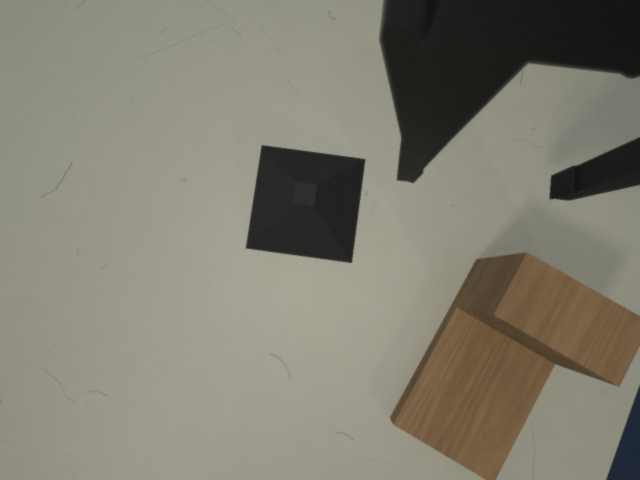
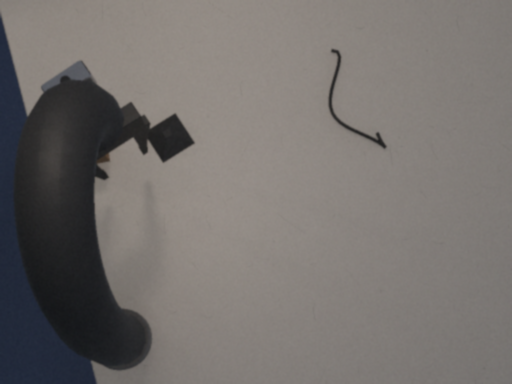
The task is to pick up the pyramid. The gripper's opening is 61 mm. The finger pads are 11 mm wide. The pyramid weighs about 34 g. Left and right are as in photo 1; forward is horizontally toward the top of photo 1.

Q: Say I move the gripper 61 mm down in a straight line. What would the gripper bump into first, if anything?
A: The table
